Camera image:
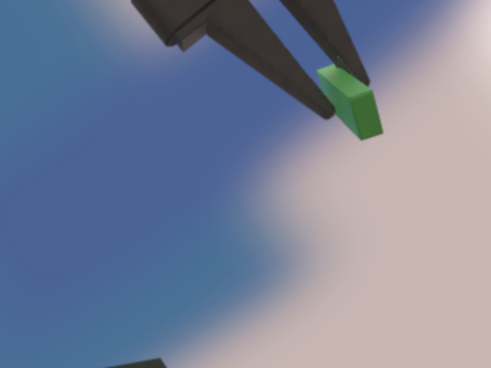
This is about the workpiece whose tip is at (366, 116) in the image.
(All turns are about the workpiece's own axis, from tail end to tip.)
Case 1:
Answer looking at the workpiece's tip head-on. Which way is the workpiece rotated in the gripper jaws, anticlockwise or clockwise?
Clockwise
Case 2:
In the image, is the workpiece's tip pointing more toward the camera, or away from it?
Toward
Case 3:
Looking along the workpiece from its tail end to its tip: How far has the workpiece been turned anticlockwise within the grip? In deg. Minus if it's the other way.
+18
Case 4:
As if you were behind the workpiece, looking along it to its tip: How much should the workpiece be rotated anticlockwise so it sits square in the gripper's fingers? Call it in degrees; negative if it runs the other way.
-18
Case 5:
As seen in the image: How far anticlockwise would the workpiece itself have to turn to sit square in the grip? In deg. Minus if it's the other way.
+18
